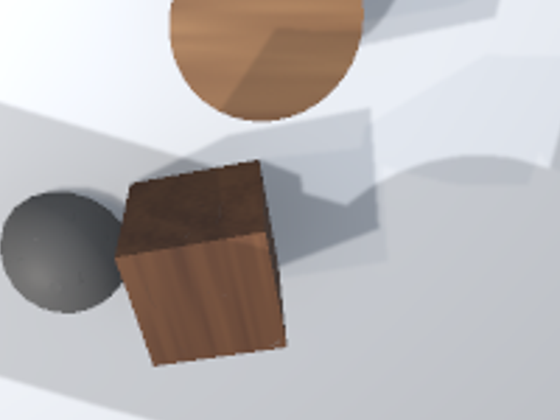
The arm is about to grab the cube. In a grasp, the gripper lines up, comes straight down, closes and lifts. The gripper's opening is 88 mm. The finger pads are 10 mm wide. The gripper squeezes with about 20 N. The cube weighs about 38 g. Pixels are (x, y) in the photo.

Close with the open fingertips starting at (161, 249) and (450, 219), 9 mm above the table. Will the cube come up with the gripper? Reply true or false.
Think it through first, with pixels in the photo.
Way in: a finger hits the cube at (154, 323).
Answer: false
